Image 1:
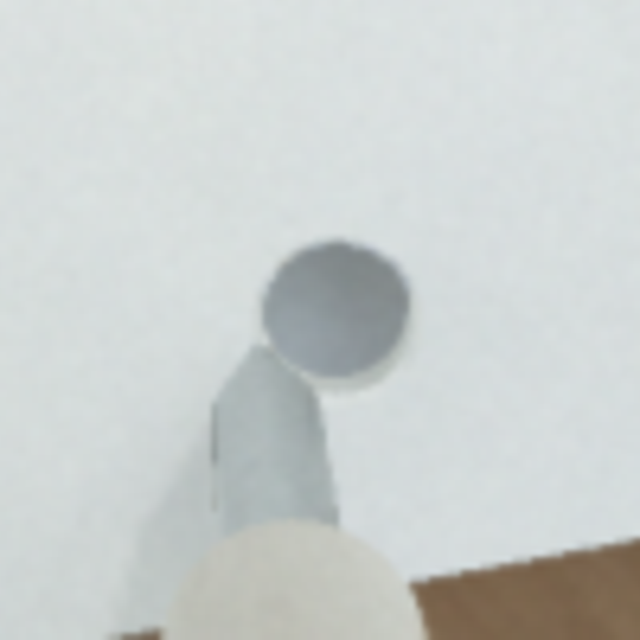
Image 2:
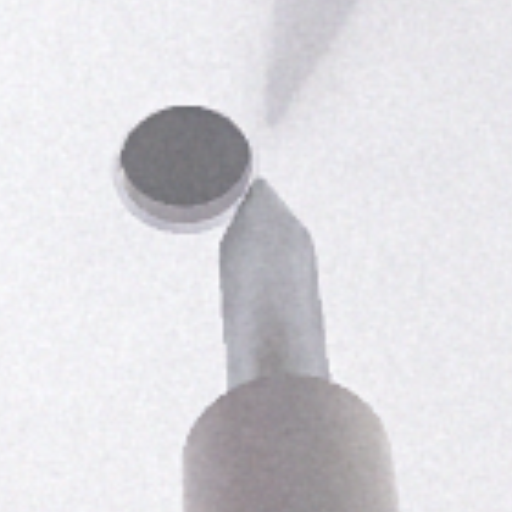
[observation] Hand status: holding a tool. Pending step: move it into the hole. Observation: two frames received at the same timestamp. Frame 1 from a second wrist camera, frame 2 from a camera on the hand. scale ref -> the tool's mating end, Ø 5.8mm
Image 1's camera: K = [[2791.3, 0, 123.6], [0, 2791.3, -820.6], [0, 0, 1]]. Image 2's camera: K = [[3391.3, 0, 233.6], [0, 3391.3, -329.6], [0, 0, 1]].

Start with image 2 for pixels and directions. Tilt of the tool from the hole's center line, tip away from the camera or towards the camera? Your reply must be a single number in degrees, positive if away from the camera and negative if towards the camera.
0
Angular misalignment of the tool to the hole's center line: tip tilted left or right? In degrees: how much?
0 degrees
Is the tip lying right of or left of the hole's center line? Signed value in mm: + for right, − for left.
5
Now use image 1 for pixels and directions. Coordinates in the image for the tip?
[258, 350]
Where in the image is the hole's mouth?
[337, 322]
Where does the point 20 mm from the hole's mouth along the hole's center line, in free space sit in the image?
[369, 492]
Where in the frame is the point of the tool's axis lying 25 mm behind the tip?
[284, 580]
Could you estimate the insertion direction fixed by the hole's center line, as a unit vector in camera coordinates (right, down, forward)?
[0.00, 0.00, 1.00]
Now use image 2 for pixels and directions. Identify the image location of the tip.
[259, 182]
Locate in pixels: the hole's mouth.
[185, 168]
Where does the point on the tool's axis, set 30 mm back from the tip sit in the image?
[285, 453]
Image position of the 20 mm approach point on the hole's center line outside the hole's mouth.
[195, 336]
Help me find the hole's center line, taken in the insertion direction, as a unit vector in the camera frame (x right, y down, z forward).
[-0.04, -0.35, 0.94]
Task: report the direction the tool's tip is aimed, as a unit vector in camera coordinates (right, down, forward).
[-0.04, -0.35, 0.94]
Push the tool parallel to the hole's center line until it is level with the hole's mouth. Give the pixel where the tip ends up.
[257, 161]
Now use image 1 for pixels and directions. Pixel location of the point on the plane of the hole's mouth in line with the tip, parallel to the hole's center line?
[256, 329]
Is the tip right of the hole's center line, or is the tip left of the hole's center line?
Left
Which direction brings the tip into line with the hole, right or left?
Right
